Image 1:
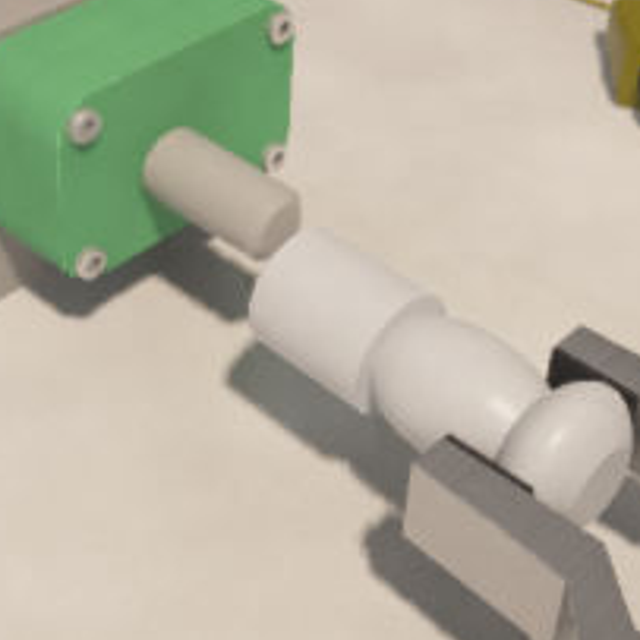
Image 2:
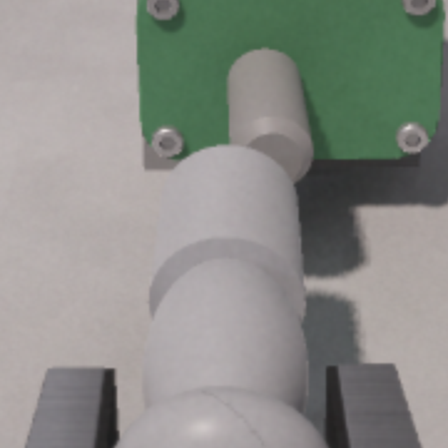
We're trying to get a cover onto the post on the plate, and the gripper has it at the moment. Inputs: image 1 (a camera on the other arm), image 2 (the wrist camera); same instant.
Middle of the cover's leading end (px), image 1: (294, 284)
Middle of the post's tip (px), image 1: (281, 229)
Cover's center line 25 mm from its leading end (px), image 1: (404, 357)
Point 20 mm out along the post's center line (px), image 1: (368, 282)
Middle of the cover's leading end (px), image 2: (229, 204)
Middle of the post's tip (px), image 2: (272, 159)
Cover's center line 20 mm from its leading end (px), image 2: (227, 284)
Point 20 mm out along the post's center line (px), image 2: (279, 230)
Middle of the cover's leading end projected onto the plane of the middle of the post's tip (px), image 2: (227, 169)
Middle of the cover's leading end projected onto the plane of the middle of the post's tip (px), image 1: (251, 257)

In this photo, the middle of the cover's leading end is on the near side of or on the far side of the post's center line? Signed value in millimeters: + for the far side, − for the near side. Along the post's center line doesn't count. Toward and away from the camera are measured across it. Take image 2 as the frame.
1.4

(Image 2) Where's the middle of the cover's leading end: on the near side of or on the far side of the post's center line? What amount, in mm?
1.4 mm to the far side

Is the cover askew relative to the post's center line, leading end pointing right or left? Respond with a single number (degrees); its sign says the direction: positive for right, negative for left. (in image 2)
2
